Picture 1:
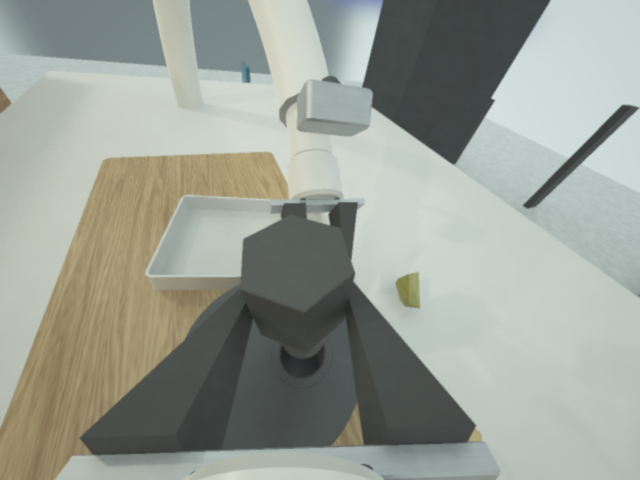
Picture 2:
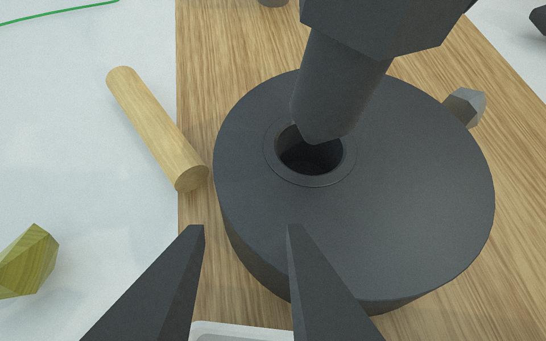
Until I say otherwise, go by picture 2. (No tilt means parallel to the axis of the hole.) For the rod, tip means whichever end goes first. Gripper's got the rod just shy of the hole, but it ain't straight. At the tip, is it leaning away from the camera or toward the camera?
Toward

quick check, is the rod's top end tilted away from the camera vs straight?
yes

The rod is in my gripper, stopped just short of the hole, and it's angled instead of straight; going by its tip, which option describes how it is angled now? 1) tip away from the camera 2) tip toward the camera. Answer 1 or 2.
2

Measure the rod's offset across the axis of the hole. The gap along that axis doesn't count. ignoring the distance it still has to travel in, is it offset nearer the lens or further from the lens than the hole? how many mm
nearer the lens, 3 mm

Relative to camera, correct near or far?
Far

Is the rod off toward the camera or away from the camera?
toward the camera

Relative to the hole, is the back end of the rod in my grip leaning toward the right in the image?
Yes

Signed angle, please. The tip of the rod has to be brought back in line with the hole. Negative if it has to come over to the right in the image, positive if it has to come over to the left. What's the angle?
-7°
